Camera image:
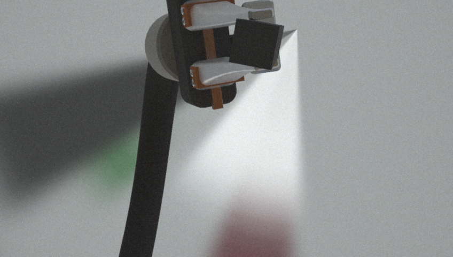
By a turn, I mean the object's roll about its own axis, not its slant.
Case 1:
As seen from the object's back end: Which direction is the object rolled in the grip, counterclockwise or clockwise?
Counterclockwise
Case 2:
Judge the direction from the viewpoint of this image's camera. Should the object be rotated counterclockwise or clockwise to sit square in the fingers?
Counterclockwise
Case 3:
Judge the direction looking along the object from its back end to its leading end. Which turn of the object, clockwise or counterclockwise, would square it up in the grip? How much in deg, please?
Clockwise, 17.8°
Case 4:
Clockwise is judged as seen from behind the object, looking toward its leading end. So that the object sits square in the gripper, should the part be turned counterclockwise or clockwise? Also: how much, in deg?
Clockwise, 17.8°
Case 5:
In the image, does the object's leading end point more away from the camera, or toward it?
Toward
